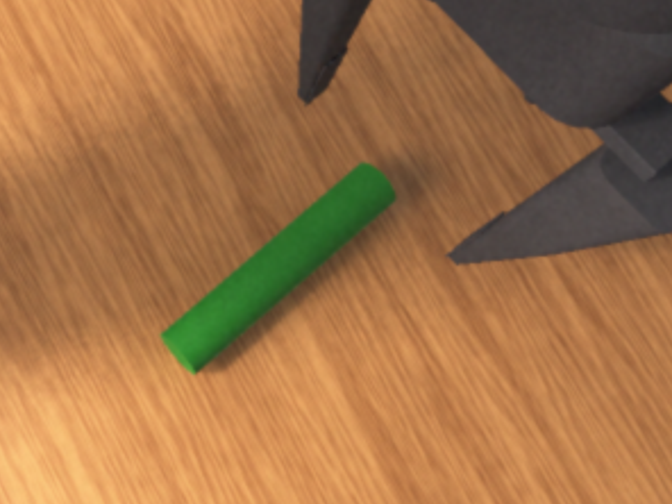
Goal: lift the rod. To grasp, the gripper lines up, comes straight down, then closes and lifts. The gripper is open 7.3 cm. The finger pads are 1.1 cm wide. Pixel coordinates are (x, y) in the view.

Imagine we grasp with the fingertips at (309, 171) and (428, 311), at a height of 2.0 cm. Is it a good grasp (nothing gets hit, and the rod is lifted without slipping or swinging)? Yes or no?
No
